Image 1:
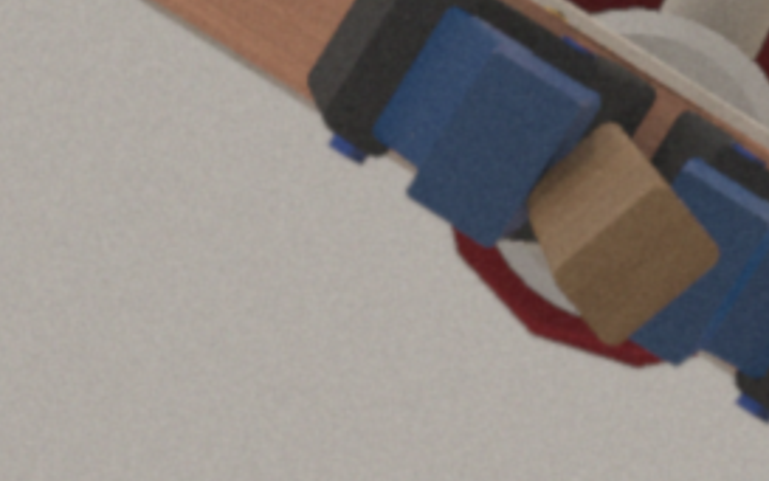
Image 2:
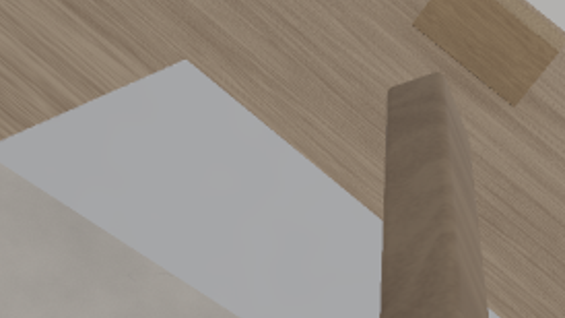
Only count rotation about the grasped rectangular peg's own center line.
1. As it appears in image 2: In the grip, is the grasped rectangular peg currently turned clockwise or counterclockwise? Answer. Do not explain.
Counterclockwise

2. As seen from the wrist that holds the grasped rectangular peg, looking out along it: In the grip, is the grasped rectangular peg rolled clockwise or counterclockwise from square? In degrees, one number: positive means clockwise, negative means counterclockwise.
-18

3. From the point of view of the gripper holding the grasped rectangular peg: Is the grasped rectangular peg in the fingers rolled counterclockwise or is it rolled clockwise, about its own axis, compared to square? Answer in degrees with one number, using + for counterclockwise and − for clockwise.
18
